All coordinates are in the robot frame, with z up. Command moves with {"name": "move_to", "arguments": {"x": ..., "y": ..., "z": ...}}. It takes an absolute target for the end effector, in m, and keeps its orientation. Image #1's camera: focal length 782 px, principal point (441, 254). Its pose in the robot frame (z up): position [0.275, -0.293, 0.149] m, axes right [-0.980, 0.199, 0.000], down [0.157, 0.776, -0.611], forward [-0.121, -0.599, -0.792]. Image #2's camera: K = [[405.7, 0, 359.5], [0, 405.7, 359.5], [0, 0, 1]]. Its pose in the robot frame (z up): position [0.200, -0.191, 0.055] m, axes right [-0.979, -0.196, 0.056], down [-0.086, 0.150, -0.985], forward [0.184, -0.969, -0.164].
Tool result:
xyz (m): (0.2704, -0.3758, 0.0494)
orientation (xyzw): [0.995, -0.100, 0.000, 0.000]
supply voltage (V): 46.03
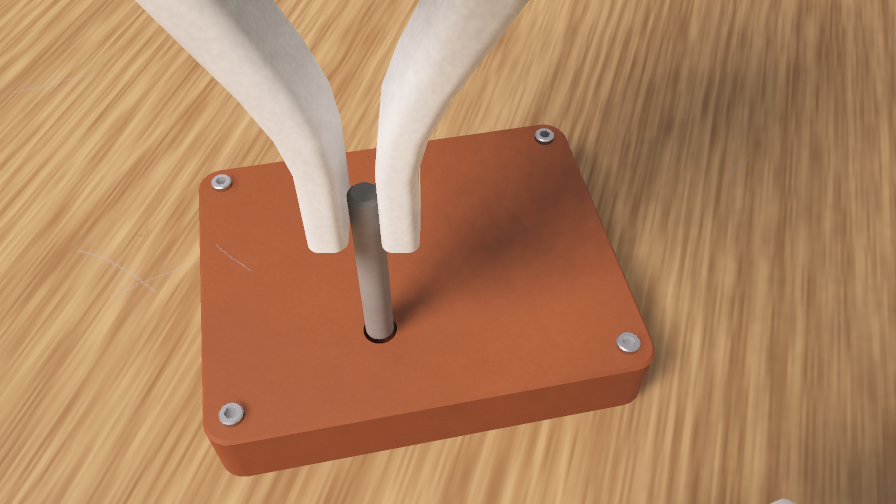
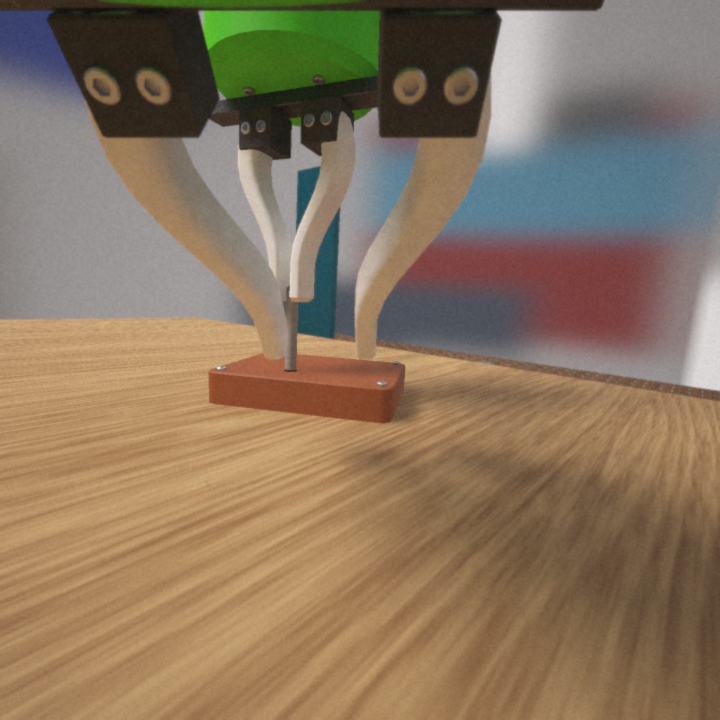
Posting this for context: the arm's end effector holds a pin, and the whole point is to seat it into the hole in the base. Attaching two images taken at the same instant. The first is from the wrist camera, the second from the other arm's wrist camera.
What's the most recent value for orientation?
[0.995, -0.100, 0.000, 0.000]
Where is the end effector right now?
(0.2704, -0.3758, 0.0494)
